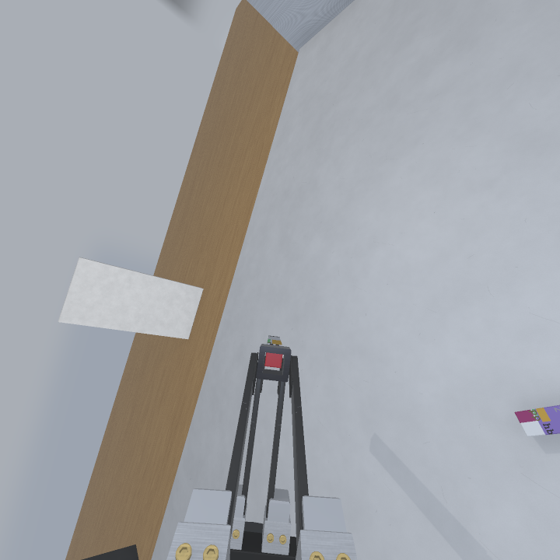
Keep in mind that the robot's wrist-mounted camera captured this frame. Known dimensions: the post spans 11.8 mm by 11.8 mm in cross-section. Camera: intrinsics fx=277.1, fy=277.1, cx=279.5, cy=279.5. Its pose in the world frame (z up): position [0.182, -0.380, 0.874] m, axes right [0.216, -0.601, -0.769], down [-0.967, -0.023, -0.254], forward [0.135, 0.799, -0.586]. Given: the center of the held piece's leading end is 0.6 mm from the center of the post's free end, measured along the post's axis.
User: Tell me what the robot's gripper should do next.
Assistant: Shift the held piece 0.8 mm up in the image. Then slide it straight on.

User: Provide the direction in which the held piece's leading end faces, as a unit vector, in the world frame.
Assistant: [0.00, 0.80, -0.60]

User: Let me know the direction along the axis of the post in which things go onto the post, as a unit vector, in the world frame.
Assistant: [0.00, 0.80, -0.59]
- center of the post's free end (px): (273, 359)
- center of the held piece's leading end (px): (273, 360)
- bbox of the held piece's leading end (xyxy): [257, 343, 290, 377]
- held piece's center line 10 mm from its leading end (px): (273, 362)
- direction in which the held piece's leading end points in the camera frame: [-0.03, 0.13, 0.99]
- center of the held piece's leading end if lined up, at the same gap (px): (273, 359)
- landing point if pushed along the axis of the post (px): (273, 360)
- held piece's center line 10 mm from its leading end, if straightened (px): (273, 362)
